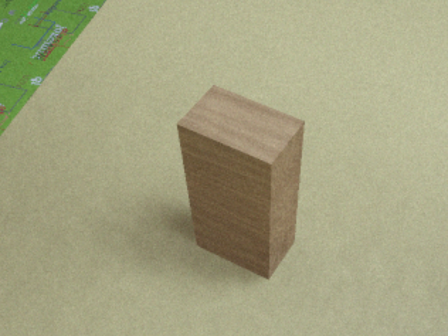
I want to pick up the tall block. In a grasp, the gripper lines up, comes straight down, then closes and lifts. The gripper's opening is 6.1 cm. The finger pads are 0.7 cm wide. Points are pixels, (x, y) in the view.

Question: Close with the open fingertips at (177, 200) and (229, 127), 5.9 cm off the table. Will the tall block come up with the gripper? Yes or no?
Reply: Yes
